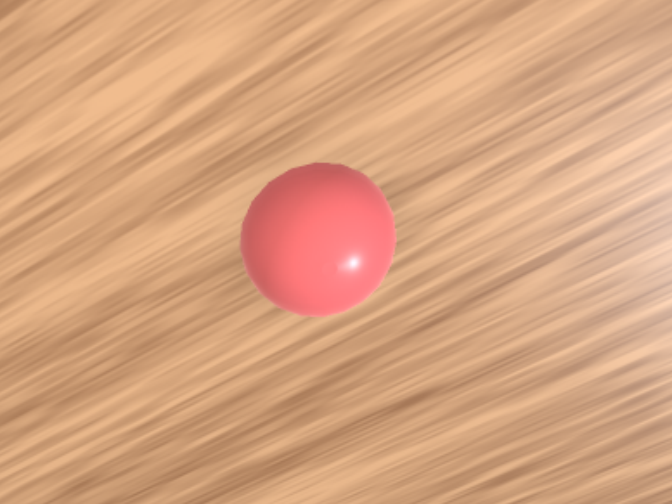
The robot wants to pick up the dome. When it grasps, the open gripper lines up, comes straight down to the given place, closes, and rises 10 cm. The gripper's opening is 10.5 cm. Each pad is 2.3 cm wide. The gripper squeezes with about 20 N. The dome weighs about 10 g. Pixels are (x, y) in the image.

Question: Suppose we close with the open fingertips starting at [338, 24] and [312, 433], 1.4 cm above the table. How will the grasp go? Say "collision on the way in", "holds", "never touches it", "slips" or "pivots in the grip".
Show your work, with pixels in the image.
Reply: Way in: clear.
The fingers overlap it by 0.7 cm from their tips.
They meet a corner or a slope.
That's too steep for friction to hold.
Answer: slips
